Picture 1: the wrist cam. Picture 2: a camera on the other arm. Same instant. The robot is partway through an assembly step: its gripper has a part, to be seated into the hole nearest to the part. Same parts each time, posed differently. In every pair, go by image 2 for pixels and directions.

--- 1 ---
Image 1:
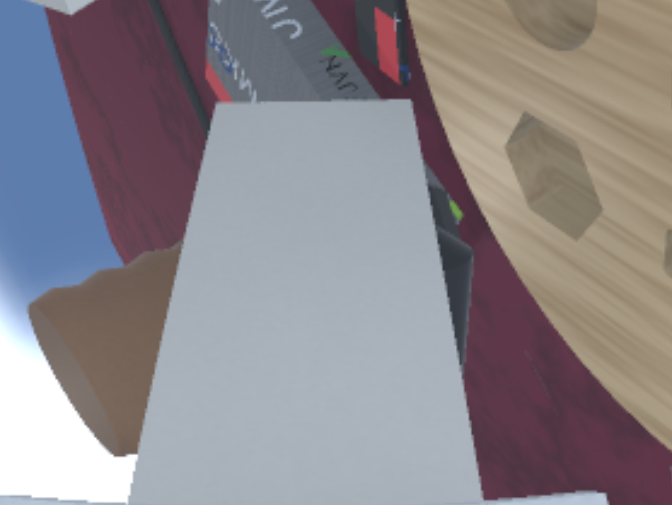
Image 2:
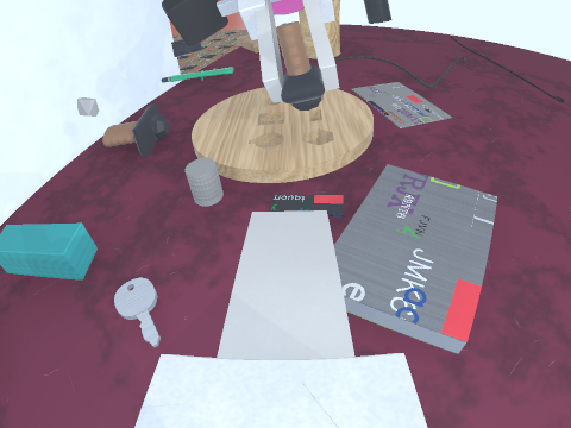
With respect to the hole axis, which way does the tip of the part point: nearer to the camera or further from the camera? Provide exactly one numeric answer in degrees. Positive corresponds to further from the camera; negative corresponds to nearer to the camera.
-6

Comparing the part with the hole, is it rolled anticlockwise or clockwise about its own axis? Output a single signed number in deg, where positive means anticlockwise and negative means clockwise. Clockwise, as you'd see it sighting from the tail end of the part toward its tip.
0

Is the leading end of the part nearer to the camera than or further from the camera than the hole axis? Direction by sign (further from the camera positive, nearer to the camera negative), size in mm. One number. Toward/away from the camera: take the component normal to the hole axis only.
-0.9

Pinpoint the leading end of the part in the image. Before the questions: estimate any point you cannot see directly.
[308, 107]

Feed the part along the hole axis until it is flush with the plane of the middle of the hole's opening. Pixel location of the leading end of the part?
[310, 137]

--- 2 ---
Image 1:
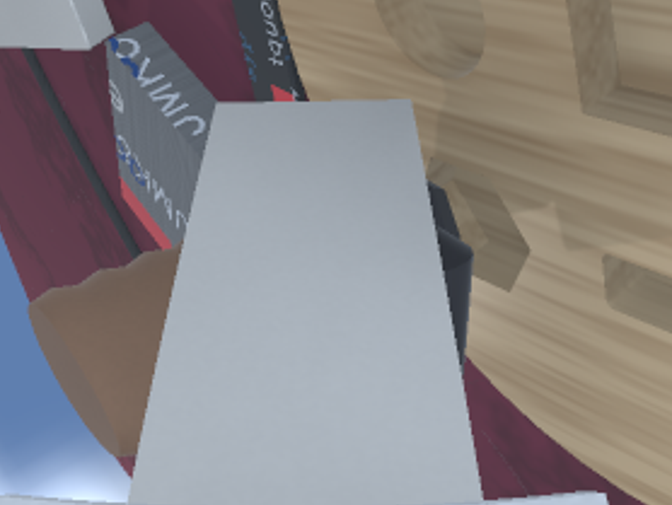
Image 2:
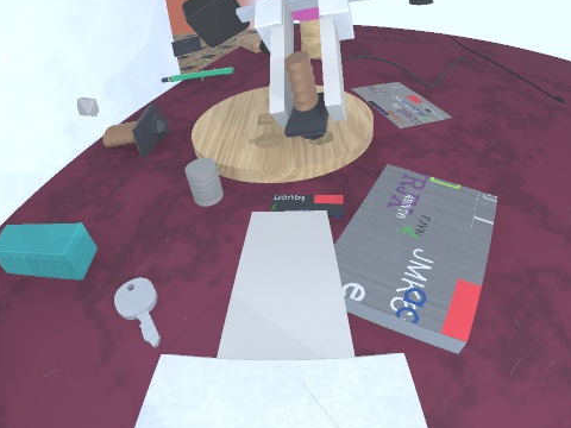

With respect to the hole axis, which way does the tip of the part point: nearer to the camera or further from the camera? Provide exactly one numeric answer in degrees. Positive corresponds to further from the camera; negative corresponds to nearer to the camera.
0

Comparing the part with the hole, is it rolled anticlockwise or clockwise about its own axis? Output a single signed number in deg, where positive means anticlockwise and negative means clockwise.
-9

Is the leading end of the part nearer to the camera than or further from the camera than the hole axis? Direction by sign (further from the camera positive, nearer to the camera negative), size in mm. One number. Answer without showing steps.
-4.4

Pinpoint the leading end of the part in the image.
[314, 135]

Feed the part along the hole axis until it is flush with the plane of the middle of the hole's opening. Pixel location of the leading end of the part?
[314, 140]
